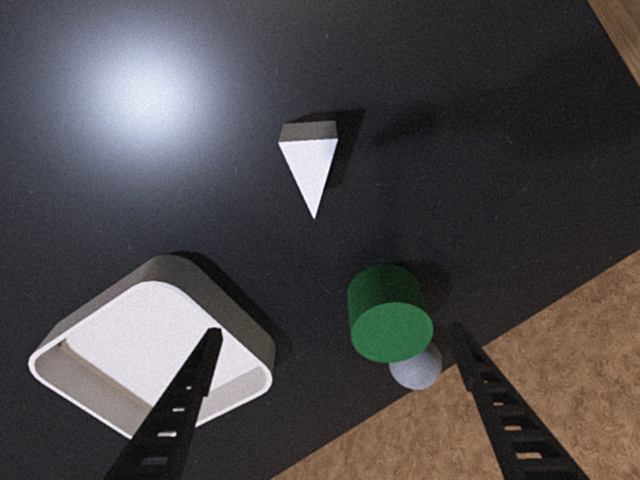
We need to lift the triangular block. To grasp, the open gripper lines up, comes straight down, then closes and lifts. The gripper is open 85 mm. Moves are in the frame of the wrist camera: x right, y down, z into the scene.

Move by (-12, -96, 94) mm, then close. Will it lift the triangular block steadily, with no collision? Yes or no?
Yes
